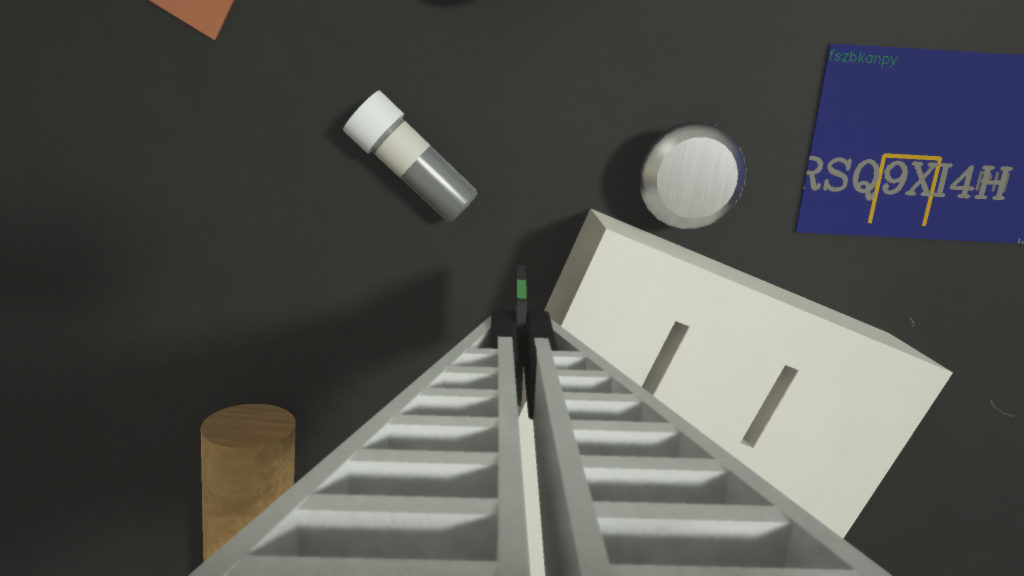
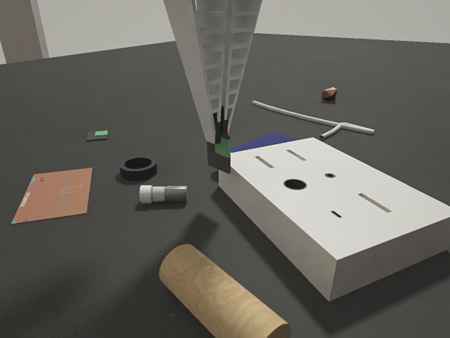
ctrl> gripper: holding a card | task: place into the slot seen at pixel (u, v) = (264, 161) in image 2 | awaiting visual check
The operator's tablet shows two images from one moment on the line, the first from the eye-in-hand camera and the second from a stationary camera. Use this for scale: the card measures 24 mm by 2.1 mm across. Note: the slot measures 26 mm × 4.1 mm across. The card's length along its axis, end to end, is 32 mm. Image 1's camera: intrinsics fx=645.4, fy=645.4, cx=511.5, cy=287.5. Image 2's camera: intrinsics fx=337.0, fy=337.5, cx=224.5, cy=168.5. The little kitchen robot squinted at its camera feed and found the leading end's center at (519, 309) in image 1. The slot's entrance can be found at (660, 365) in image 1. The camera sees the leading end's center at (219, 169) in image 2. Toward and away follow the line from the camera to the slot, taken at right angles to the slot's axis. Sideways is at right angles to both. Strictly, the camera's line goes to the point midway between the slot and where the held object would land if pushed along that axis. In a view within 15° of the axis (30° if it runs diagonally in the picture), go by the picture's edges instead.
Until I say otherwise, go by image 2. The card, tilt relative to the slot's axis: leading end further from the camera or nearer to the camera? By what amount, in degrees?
Further, 1°
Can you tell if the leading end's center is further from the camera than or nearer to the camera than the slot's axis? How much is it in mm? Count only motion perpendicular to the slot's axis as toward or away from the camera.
Nearer, 20 mm
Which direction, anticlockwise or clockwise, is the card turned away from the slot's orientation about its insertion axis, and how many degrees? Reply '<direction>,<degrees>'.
anticlockwise,20
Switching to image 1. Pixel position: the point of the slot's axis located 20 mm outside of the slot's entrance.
(680, 398)
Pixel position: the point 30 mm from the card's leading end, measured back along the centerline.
(519, 352)
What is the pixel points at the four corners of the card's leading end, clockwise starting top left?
(517, 264), (525, 265), (521, 352), (513, 351)
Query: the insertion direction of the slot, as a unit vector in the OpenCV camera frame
[-0.02, -0.29, 0.96]
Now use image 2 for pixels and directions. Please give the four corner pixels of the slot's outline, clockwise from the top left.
(254, 156), (258, 155), (274, 167), (270, 168)
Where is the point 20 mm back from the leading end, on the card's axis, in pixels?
(218, 146)
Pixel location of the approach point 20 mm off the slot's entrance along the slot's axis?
(265, 139)
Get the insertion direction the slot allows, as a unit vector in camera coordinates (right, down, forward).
[-0.01, 0.90, 0.44]
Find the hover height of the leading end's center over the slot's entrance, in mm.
1 mm
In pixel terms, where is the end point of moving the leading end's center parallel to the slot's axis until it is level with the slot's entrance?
(219, 170)
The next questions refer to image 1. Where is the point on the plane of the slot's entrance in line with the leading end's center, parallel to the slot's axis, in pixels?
(519, 307)
